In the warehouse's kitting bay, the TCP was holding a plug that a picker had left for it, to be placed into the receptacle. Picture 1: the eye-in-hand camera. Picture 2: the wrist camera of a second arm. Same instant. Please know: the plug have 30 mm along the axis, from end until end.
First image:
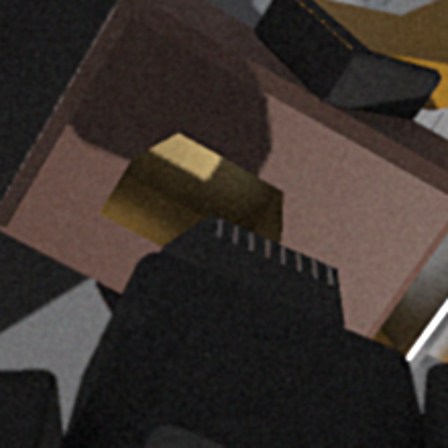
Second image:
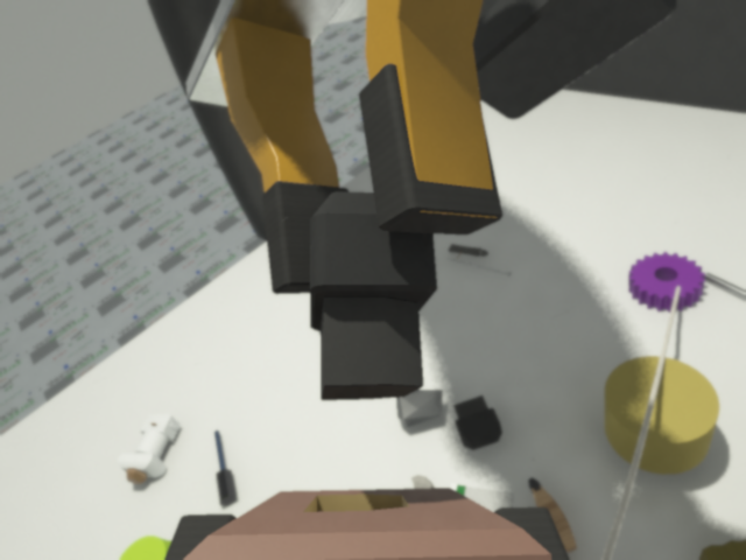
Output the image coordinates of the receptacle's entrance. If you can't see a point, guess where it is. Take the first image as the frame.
(202, 208)
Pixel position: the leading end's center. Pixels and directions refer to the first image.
(247, 293)
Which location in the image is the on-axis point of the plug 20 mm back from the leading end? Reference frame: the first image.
(242, 426)
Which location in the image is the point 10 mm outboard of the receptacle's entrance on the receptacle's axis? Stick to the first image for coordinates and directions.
(197, 251)
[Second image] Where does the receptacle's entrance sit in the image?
(358, 501)
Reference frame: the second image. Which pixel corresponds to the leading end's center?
(368, 393)
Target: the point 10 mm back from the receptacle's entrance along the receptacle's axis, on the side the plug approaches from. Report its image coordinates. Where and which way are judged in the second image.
(357, 435)
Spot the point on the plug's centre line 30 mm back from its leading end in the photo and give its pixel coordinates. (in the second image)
(363, 219)
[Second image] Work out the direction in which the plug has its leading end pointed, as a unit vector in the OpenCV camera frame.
[0.03, 0.95, -0.31]
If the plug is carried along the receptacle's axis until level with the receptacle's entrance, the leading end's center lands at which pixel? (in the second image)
(370, 505)
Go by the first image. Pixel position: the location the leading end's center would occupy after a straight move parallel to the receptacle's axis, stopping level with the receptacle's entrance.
(247, 218)
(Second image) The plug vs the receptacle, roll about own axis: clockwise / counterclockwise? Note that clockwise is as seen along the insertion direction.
Counterclockwise
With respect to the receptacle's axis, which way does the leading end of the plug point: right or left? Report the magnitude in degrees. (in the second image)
Right, 1°
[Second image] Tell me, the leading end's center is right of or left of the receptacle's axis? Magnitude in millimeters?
Right, 1.8 mm
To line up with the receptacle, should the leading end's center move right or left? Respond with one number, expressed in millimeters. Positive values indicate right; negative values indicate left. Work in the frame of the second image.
-1.8
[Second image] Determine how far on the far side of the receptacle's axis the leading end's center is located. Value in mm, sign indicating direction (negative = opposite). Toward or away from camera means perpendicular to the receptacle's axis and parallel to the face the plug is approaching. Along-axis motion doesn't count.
-5.7
